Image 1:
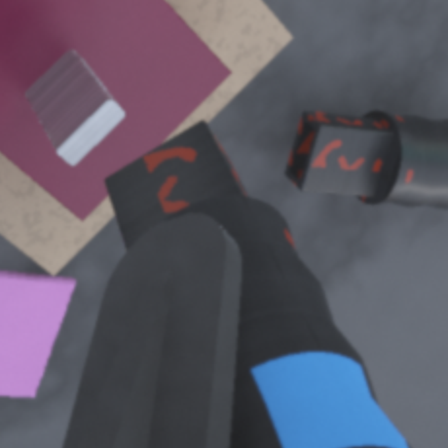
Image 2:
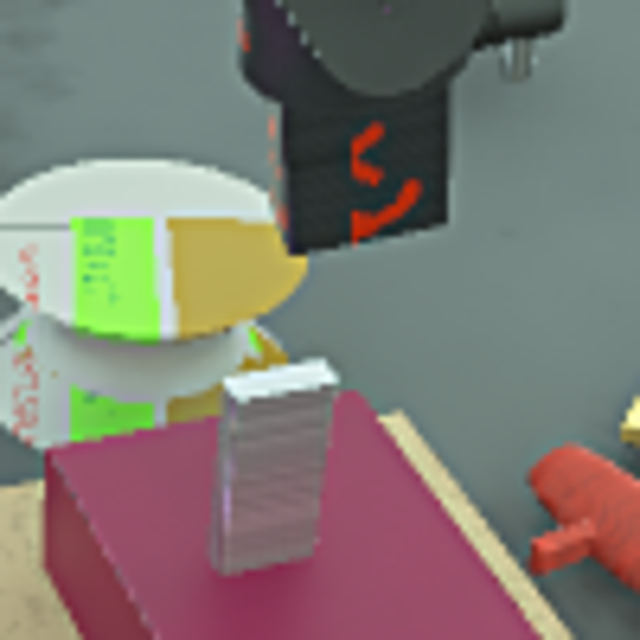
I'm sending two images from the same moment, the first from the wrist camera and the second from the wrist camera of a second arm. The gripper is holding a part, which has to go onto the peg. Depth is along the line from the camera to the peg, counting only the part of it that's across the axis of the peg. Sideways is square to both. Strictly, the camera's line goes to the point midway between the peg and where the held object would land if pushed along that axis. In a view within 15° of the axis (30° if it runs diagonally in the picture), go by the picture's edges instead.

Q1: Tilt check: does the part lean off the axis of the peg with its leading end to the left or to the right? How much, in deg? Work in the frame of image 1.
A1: Right, 9.4°
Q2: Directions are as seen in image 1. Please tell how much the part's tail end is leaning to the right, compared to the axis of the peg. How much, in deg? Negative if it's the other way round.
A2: -9.4
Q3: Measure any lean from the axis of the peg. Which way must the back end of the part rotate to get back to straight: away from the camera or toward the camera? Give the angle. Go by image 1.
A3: Toward the camera, 5.8°
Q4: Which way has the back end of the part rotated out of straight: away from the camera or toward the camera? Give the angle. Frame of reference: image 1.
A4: Away from the camera, 5.8°
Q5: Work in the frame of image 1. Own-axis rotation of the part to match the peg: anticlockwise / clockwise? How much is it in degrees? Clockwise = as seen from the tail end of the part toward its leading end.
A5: Anticlockwise, 9.6°
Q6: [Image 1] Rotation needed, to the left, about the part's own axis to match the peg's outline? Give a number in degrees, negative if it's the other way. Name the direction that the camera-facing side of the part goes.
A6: 9.6
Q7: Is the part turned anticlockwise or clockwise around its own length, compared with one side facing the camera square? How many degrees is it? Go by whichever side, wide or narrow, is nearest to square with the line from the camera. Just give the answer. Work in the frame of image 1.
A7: Anticlockwise, 9.5°
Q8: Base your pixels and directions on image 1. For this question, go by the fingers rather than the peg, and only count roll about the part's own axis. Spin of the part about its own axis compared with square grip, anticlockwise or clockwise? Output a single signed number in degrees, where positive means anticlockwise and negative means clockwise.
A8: -7.5
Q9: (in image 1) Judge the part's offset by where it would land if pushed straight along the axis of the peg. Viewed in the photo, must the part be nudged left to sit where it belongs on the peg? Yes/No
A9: Yes
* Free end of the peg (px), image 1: (91, 132)
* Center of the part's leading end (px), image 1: (166, 167)
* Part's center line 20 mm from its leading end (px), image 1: (205, 261)
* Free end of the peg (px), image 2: (280, 380)
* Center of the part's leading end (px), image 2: (358, 216)
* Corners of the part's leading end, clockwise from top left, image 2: (268, 205), (426, 173), (450, 227), (289, 260)
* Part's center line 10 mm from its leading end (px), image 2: (356, 137)
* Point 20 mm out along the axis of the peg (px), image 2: (298, 222)
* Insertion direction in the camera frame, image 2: [-0.04, 0.72, 0.70]
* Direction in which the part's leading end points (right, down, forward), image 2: [0.11, 0.62, 0.78]
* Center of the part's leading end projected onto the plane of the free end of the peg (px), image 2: (336, 379)
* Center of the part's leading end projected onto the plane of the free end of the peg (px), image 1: (124, 112)
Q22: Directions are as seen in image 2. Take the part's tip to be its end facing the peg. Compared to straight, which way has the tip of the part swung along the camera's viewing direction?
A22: Away from the camera
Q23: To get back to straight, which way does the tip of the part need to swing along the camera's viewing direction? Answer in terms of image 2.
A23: Toward the camera
